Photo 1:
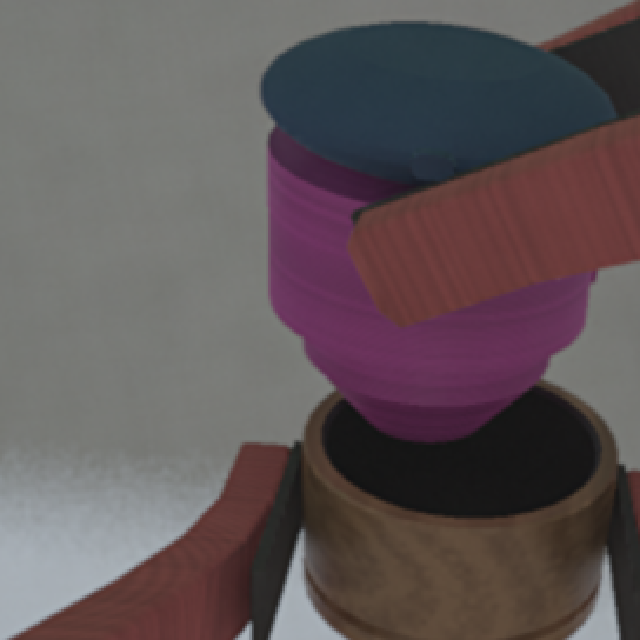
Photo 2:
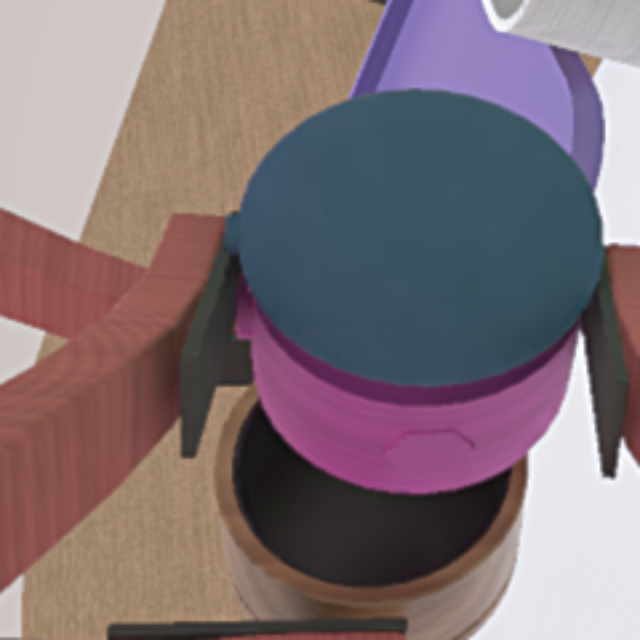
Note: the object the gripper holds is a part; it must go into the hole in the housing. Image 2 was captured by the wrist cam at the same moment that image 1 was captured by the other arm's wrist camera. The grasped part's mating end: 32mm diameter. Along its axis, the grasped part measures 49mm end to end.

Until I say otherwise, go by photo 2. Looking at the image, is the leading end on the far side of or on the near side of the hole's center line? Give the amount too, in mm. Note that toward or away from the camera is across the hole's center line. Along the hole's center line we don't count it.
Far side, 6 mm
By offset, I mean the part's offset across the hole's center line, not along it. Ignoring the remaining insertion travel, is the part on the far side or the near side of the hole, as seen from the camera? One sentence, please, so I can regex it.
It is on the far side.
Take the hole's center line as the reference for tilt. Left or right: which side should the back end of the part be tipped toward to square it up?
Left
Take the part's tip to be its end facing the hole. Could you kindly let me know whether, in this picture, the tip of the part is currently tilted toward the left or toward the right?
The tip is tilted toward the left.
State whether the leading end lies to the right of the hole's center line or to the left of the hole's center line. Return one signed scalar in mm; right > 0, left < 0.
5
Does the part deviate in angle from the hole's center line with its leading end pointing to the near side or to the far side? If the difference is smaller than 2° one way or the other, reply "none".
none
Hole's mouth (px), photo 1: (463,437)
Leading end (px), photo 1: (424,411)
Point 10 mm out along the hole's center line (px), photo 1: (468,372)
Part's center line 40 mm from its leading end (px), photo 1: (441,121)
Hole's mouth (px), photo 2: (374,459)
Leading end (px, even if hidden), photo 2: (409,420)
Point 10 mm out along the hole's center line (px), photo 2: (373,420)
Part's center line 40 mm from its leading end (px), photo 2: (423,241)
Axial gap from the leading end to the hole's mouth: 1 mm
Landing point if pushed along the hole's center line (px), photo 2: (409,422)
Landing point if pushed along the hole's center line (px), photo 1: (424,414)
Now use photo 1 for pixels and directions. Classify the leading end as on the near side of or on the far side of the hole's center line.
Far side
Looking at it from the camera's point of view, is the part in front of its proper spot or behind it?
behind
